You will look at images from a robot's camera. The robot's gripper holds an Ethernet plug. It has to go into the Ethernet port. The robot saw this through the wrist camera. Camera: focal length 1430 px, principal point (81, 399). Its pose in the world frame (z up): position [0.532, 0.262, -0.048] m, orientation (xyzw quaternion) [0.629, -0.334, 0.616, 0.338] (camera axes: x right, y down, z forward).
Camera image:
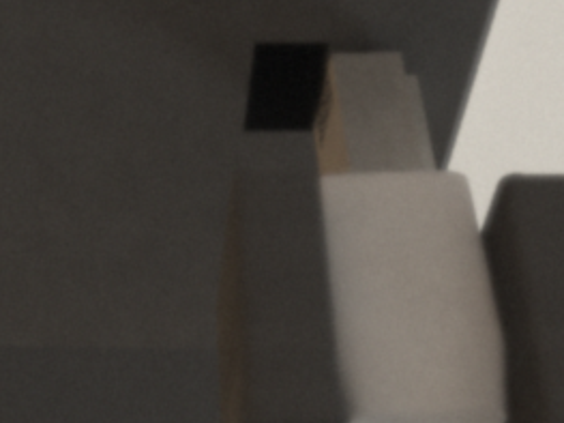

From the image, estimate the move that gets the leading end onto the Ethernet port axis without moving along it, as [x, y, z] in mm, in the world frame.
[0.0, -0.3, -6.9]

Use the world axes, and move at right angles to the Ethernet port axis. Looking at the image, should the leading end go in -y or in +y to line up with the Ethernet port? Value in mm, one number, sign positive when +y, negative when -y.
0

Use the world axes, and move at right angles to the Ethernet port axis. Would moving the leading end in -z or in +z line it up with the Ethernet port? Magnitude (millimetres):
-z, 7 mm

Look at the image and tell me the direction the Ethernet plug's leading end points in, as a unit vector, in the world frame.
[1.00, 0.07, -0.06]

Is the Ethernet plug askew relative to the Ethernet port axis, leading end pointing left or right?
Left

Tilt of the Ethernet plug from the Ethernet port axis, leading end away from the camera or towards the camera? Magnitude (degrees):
Towards, 5°
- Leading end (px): (355, 92)
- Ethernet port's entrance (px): (284, 88)
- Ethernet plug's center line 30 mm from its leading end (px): (400, 353)
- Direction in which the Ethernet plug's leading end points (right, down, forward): [-0.04, -0.87, 0.49]

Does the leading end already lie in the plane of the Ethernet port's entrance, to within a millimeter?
Yes
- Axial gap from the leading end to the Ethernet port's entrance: 1 mm
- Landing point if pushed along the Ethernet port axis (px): (355, 87)
